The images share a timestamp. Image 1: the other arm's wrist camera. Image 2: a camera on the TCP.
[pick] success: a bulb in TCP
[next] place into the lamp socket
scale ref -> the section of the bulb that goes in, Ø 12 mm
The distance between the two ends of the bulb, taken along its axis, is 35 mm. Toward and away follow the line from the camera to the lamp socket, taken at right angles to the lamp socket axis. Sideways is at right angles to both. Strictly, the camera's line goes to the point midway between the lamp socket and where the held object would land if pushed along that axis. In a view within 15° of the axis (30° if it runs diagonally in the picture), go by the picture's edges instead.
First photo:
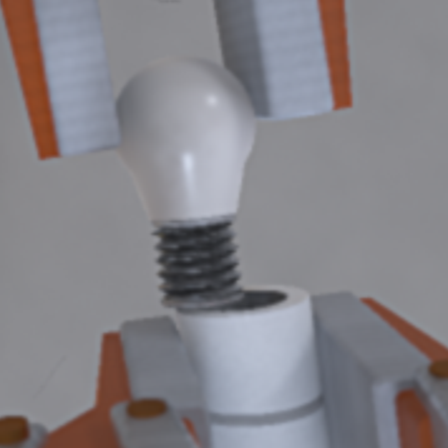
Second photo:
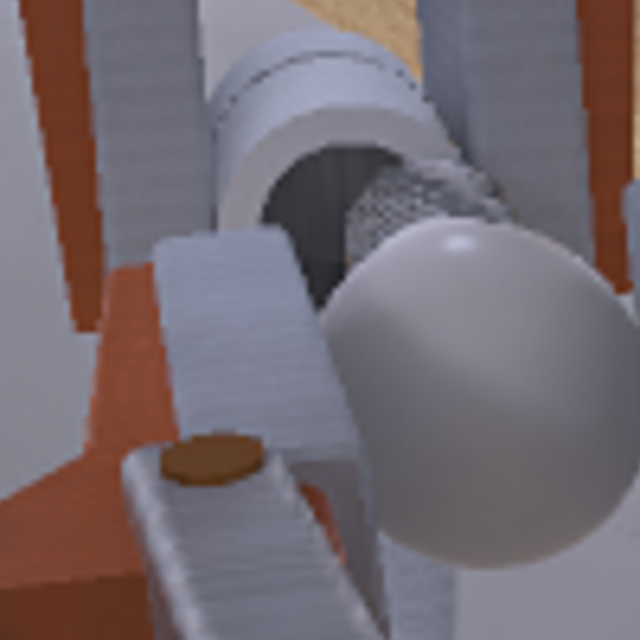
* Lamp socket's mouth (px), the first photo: [241, 300]
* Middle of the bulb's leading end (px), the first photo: [202, 301]
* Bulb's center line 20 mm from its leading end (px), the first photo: [186, 159]
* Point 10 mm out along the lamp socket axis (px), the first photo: [230, 229]
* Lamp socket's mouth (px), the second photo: [351, 231]
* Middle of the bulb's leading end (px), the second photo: [429, 234]
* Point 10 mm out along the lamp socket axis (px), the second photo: [369, 280]
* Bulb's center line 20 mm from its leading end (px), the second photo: [466, 358]
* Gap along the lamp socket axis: 0.5 mm
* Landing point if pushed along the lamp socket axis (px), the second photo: [428, 232]
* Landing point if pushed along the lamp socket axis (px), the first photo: [202, 304]

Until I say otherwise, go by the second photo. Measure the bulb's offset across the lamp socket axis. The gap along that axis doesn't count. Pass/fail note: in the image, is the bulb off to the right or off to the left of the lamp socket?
Off to the right

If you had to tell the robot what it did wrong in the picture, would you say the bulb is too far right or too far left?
I'd say it's too far right.

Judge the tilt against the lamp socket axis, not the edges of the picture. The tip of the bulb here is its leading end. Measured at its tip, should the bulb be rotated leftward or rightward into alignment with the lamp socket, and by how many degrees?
Leftward, 3°

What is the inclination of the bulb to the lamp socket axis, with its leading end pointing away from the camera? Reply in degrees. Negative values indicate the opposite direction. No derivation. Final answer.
-2
